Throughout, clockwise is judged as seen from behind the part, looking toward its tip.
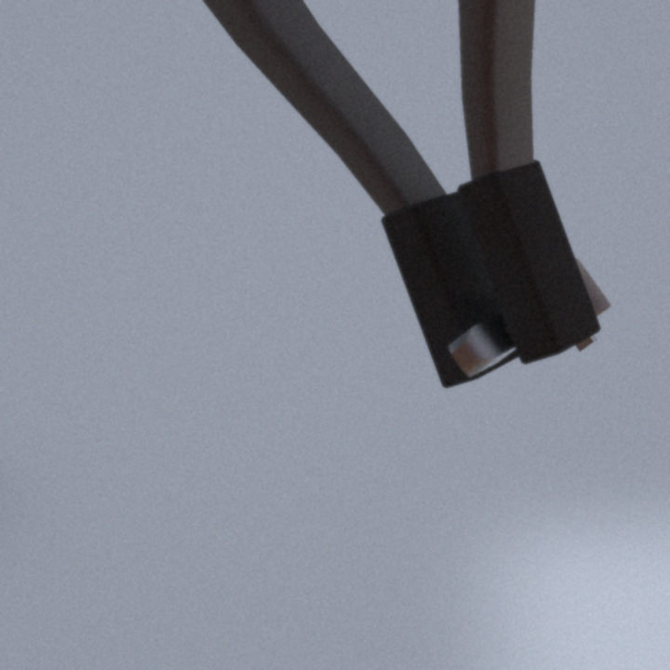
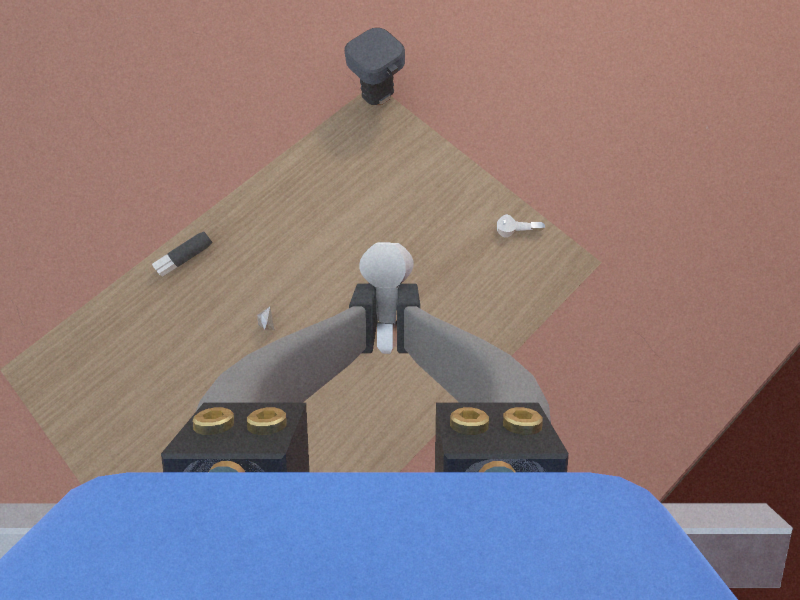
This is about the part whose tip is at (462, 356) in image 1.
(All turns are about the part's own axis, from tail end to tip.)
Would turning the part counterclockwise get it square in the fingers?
yes
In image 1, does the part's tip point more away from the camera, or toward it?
toward
